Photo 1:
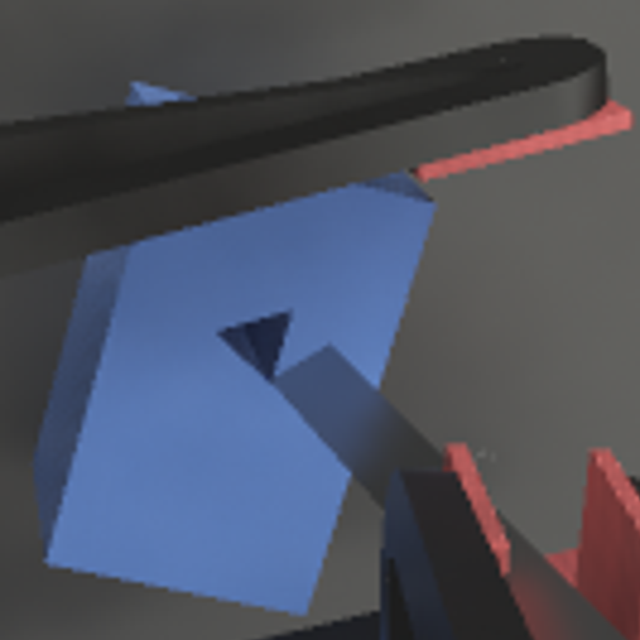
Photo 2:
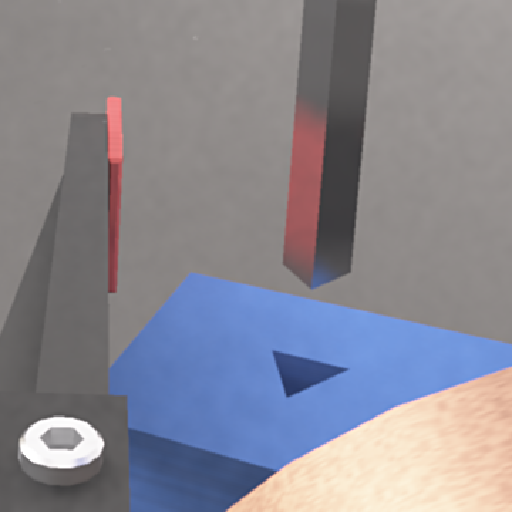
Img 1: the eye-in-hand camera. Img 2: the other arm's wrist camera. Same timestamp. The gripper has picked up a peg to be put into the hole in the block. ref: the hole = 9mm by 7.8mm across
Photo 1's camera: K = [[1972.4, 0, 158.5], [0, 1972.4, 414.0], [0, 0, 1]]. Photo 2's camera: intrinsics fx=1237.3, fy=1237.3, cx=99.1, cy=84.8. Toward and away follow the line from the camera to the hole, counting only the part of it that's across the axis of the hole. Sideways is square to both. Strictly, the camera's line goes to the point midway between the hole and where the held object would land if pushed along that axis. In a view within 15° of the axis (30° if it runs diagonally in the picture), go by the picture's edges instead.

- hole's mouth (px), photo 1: (259, 342)
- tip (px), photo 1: (307, 377)
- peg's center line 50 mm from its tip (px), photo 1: (509, 594)
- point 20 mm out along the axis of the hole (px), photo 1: (290, 403)
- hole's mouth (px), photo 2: (302, 371)
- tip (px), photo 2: (314, 275)
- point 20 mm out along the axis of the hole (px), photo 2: (307, 207)
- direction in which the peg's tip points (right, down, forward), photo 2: [-0.04, 0.97, 0.23]
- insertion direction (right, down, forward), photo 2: [0.04, 0.93, 0.37]
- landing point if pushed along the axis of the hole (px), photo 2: (312, 354)
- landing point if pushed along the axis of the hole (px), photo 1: (291, 348)

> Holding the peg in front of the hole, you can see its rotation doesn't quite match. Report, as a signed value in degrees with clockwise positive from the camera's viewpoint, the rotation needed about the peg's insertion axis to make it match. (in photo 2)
+13 degrees

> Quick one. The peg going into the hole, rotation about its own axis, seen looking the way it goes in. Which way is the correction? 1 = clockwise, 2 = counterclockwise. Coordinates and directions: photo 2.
1

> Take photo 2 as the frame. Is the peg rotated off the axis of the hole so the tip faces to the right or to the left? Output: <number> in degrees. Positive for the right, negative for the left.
-3

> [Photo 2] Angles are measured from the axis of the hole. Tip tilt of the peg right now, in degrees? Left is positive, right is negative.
+3°

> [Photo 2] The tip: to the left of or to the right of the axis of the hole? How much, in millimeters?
right, 1.0 mm

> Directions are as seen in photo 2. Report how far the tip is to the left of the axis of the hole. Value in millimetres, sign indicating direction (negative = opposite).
-1.0

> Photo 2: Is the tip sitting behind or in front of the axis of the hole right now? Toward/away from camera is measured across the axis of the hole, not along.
behind

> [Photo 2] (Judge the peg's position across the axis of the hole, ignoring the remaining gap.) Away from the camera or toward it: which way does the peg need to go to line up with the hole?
toward

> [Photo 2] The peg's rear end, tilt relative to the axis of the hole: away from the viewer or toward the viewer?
away

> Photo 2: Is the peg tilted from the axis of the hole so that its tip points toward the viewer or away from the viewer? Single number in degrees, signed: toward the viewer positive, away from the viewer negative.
9

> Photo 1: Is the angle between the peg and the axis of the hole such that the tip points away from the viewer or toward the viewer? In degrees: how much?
toward, 7°

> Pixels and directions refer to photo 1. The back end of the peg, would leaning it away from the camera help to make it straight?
No

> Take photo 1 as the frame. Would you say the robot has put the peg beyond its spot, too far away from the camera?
Yes

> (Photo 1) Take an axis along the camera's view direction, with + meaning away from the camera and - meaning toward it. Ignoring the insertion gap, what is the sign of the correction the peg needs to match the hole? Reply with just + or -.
-
